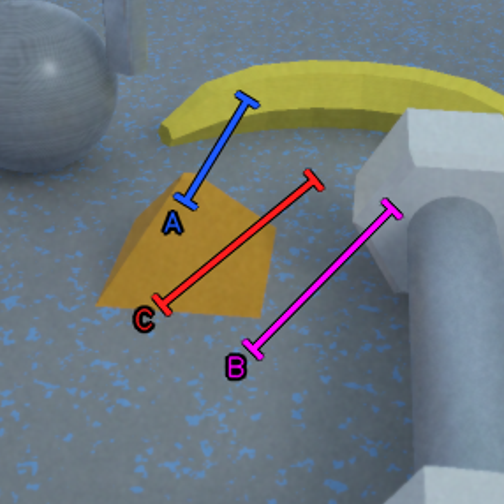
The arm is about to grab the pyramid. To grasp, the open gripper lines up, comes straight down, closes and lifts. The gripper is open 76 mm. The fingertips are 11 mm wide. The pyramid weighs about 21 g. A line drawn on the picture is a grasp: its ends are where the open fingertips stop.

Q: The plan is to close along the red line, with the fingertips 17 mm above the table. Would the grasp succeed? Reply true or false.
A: false
